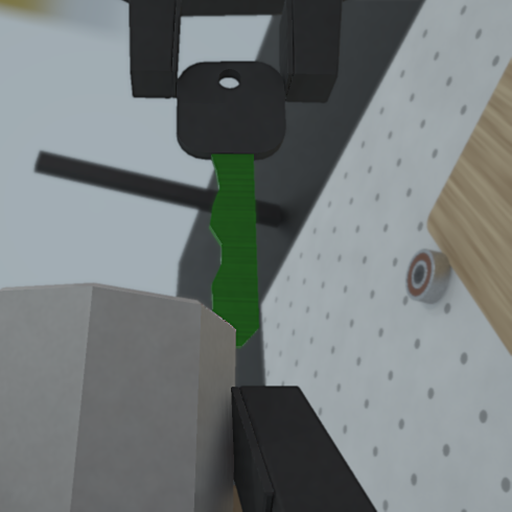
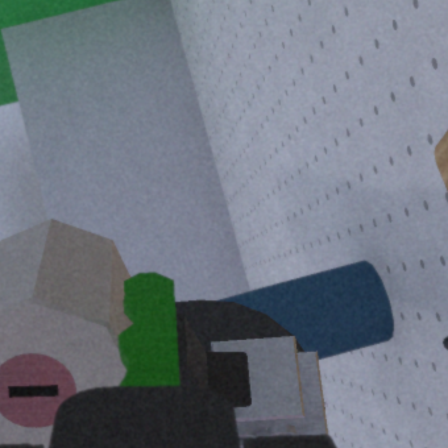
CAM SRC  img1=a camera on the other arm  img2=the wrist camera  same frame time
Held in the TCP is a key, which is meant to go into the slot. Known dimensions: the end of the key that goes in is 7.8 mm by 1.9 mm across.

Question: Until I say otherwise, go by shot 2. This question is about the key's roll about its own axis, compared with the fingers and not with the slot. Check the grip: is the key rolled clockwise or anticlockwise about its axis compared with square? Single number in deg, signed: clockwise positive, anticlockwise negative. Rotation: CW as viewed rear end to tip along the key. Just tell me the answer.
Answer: 0.0

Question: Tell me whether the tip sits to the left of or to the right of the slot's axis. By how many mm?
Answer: 16.1 mm right

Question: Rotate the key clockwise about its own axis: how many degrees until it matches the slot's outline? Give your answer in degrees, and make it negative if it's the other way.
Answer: 0.0

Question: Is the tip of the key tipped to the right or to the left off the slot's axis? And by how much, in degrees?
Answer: 1.9° right

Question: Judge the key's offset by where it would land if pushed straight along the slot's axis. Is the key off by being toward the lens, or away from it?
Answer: Toward the lens, 21.9 mm.

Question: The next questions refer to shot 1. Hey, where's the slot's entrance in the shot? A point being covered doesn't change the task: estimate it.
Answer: [100, 315]

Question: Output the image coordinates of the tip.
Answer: [233, 346]

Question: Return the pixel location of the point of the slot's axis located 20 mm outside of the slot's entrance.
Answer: [113, 176]

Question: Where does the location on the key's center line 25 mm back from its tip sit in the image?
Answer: [231, 199]

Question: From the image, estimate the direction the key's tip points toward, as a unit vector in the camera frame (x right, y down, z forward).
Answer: [-0.07, 0.92, -0.39]

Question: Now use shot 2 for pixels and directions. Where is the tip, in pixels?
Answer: [147, 278]

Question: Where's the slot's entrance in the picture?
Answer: [33, 391]

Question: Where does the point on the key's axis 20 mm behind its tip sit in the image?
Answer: [146, 341]

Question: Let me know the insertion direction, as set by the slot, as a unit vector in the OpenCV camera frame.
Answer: [-0.01, -0.34, 0.94]

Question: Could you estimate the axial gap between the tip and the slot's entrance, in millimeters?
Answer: 1.0

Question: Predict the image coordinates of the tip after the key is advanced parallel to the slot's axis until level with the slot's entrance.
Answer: [147, 275]

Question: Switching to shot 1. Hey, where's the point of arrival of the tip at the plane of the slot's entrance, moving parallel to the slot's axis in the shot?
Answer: [233, 353]
